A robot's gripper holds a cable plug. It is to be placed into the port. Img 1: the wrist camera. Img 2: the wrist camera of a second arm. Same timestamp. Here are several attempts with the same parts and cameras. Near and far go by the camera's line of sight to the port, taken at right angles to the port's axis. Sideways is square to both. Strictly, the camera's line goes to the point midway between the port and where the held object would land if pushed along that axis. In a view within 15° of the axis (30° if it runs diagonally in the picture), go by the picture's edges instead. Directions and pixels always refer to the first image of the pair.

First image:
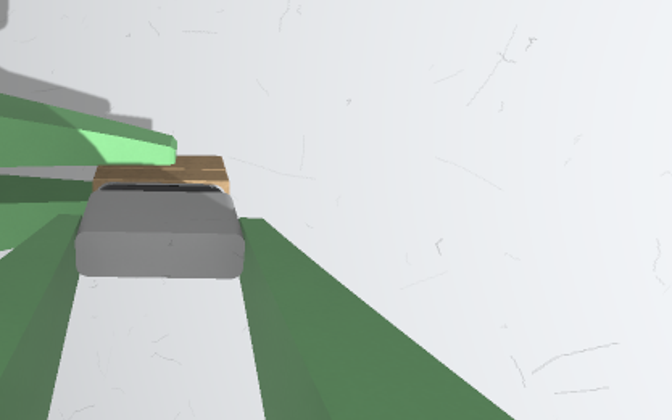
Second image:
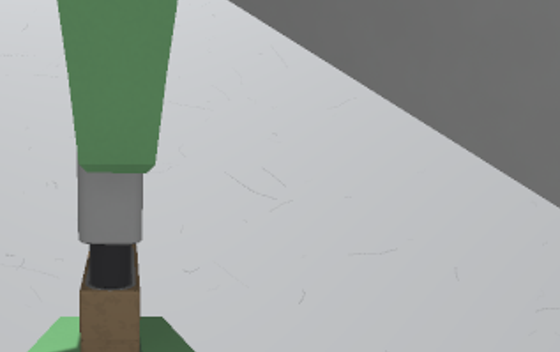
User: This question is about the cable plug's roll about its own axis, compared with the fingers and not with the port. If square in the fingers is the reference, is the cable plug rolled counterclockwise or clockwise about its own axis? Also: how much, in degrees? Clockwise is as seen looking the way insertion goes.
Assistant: 0 degrees

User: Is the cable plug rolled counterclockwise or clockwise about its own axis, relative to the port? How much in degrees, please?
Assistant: 0 degrees

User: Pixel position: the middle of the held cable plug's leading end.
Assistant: (161, 198)

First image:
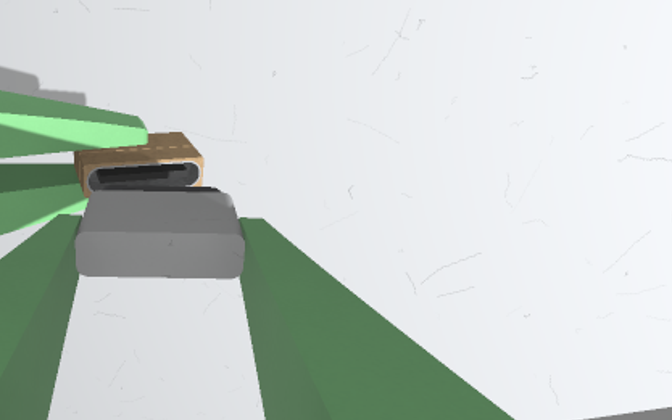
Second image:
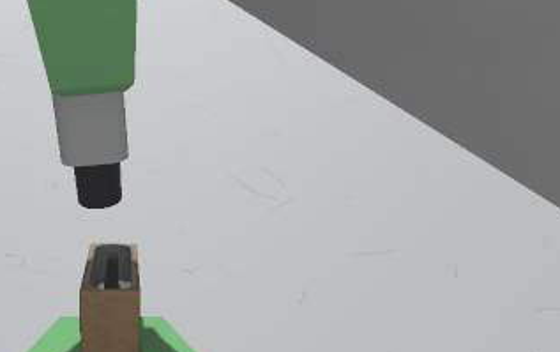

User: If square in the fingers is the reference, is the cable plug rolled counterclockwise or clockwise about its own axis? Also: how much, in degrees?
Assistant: 0 degrees

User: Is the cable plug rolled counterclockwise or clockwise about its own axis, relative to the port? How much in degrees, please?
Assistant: 1 degree counterclockwise

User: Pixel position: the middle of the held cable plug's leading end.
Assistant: (161, 198)

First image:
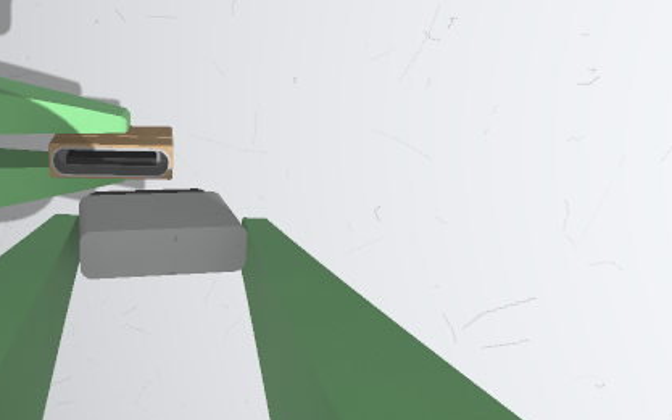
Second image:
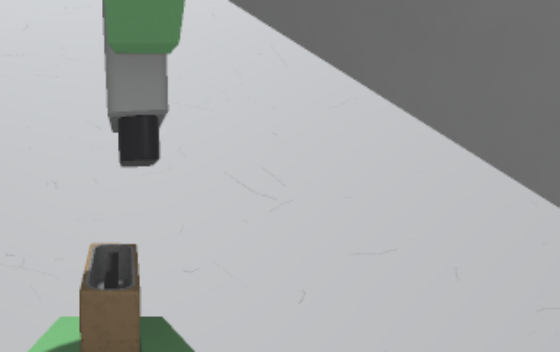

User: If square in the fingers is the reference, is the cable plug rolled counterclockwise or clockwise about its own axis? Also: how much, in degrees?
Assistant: 0 degrees

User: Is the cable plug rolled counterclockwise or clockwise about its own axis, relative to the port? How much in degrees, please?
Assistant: 0 degrees

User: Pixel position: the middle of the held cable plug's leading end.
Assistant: (147, 203)

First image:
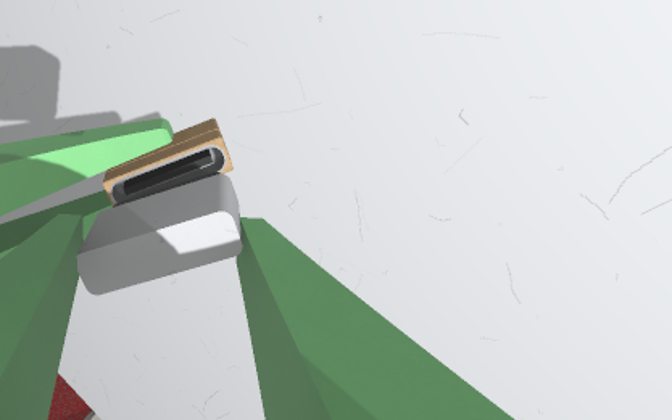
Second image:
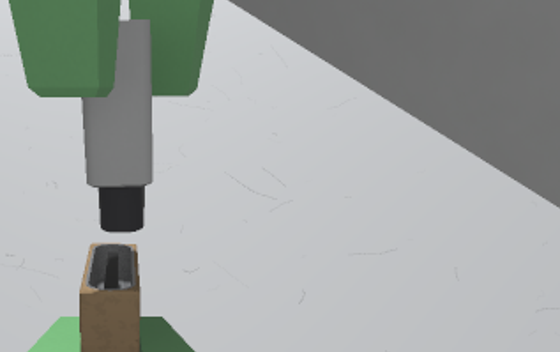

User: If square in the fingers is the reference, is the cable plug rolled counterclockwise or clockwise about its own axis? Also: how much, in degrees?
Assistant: 21 degrees counterclockwise

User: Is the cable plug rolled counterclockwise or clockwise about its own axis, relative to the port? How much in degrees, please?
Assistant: 2 degrees clockwise

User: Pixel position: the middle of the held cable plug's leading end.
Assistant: (169, 199)
